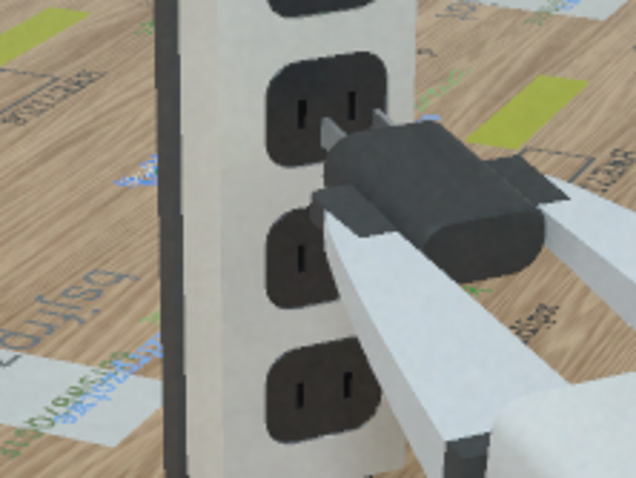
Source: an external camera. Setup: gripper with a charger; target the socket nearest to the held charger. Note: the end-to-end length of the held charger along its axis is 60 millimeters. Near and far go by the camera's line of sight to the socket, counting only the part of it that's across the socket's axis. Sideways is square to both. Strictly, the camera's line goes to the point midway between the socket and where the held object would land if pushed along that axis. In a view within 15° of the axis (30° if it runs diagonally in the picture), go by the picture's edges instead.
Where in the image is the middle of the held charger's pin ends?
(348,125)
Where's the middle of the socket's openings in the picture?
(326,110)
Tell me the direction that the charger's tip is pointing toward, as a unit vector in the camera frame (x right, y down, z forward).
[-0.43, -0.52, 0.74]
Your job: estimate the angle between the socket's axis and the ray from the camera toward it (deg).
33°
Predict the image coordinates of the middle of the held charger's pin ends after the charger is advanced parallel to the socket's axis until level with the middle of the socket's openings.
(328,112)
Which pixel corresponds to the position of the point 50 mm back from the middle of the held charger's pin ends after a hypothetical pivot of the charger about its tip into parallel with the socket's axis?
(463,198)
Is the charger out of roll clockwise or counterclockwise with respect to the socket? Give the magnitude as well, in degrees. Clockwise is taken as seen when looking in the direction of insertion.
0°
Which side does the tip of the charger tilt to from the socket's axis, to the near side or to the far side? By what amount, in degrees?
near side, 4°
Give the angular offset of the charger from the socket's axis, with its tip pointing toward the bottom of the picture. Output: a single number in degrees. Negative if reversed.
-6
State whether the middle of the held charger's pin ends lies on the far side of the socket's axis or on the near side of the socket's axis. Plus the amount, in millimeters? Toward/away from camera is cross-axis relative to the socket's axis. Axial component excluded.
far side, 0.7 mm
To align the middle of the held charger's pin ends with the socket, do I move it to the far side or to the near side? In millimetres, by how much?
near side, 0.7 mm
